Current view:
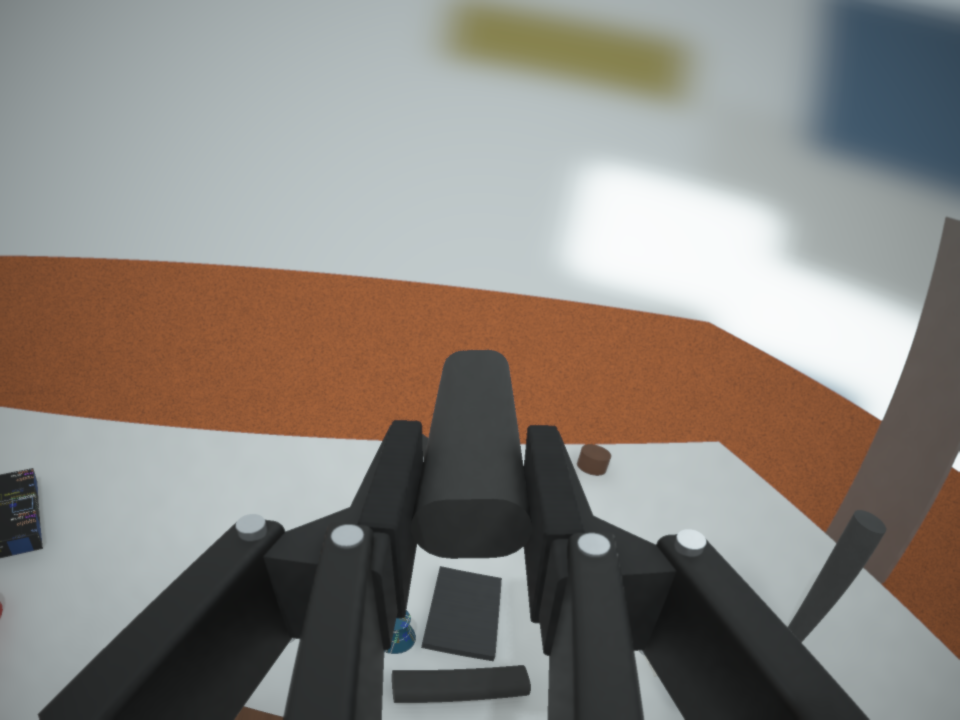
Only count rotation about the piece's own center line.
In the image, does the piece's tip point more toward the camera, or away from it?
away
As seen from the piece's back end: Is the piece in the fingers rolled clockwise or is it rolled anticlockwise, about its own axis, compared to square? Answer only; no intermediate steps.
anticlockwise
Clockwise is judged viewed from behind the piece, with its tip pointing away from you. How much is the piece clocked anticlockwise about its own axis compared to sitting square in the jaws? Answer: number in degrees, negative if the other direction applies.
3.8
